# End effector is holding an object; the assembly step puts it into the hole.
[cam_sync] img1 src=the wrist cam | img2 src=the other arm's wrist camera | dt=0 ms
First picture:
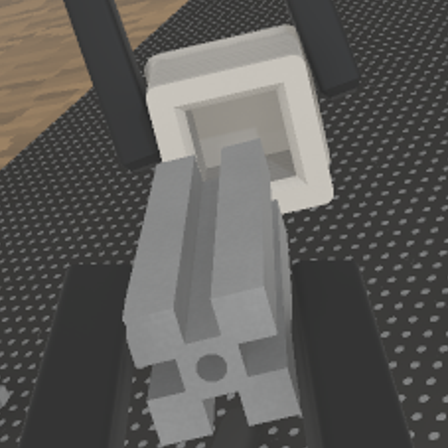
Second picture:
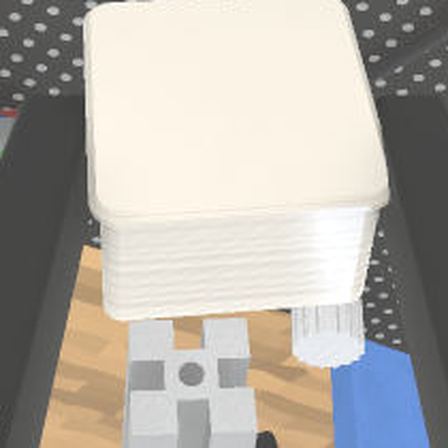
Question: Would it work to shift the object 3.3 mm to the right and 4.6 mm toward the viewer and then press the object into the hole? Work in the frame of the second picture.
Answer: Not yet. That move goes the wrong way. Swing the object's back end 2° to the right, pivoting on its tip. Roll it 2° clockwise, as seen from its back end. Shift the object 3.3 mm to the right and 4.6 mm away from the viewer. Then slide it straight in.
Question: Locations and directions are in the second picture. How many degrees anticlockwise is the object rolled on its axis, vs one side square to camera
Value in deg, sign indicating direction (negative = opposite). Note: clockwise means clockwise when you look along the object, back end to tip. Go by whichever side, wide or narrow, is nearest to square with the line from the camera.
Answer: -9
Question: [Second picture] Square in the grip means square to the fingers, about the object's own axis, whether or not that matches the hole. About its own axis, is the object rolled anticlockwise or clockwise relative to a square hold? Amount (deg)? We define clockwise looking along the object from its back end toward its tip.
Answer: 15° anticlockwise
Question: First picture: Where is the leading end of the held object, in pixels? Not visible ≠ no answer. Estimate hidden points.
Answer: [222, 199]
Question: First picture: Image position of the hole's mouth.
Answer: [241, 146]
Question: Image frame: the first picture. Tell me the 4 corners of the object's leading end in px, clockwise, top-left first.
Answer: [156, 164], [260, 138], [287, 234], [185, 258]
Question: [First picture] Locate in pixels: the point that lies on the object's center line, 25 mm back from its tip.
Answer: [218, 256]
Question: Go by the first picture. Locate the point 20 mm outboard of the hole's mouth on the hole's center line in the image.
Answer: [244, 178]
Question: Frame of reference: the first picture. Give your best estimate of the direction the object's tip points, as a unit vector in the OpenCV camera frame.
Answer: [0.01, -0.26, 0.96]
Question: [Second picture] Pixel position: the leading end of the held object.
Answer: [191, 374]
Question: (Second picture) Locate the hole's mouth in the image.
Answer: [222, 203]
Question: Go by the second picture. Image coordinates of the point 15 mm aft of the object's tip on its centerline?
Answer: [185, 422]
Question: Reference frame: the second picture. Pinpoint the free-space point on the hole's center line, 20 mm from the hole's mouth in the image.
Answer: [217, 283]
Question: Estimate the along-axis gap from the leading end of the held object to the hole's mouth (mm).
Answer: 38.6
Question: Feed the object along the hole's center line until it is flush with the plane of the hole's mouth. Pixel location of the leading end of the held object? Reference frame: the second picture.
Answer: [198, 227]
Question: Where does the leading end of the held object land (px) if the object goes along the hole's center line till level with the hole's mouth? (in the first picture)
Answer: [220, 133]
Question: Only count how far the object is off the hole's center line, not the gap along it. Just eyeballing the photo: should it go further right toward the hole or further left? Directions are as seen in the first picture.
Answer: It should go further right.
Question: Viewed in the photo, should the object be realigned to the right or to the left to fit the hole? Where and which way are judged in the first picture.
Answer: Right
